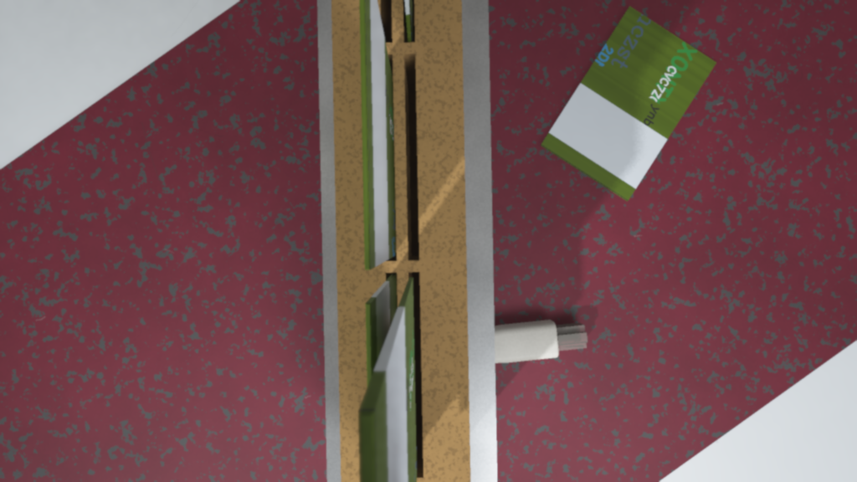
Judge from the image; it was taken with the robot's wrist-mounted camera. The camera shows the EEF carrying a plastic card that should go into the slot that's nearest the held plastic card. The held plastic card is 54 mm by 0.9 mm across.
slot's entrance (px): (416, 375)
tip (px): (413, 388)
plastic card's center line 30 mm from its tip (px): (409, 444)
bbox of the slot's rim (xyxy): [408, 272, 423, 477]
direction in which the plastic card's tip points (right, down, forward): [-0.01, -0.01, 1.00]
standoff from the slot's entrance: 1.37 cm
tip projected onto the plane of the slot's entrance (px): (414, 372)
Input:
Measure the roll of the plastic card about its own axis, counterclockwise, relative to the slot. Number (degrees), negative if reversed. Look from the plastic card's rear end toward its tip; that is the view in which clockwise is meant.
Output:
0
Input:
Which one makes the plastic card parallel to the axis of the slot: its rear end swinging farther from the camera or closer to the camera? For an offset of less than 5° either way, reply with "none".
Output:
none
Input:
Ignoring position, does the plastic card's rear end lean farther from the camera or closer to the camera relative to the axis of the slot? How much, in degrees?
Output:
0°
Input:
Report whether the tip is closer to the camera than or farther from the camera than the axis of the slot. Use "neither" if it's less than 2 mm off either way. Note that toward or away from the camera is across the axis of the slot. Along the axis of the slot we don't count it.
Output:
neither
